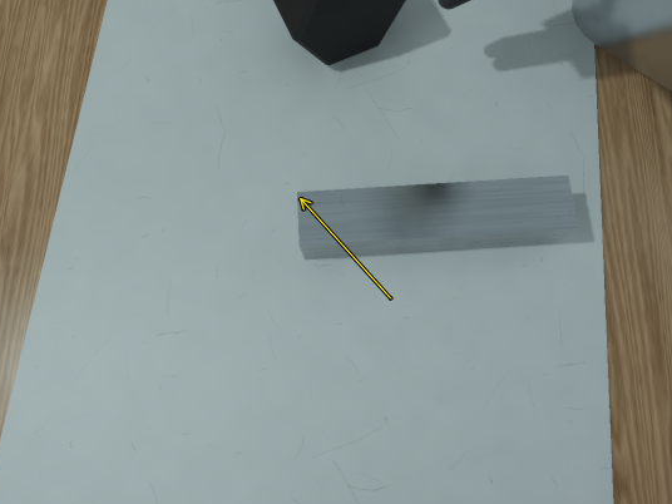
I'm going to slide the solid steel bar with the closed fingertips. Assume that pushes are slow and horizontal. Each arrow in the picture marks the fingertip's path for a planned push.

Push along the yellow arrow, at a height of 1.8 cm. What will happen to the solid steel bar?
It slides, and turns clockwise by about 20° (seen from above).
